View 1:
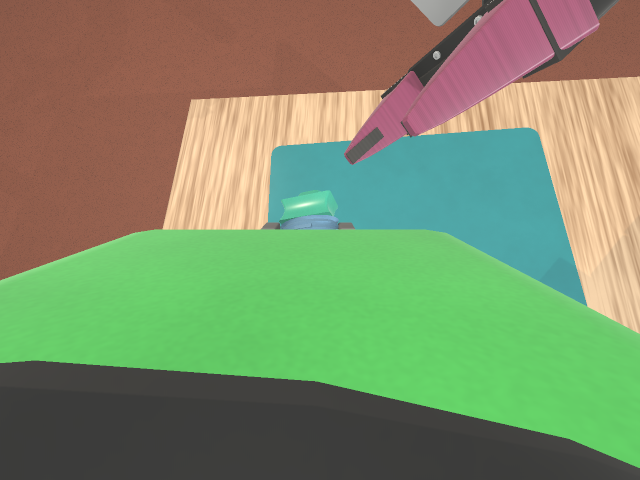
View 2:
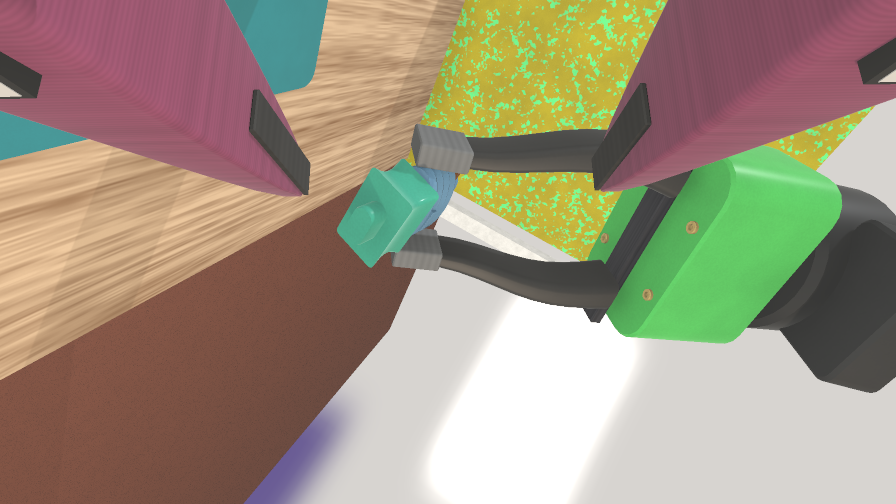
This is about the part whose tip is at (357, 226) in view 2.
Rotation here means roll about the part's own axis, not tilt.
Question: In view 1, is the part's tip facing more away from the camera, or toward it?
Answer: Away
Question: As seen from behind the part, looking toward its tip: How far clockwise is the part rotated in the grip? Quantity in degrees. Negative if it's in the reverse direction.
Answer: -19
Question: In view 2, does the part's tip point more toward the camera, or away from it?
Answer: Toward
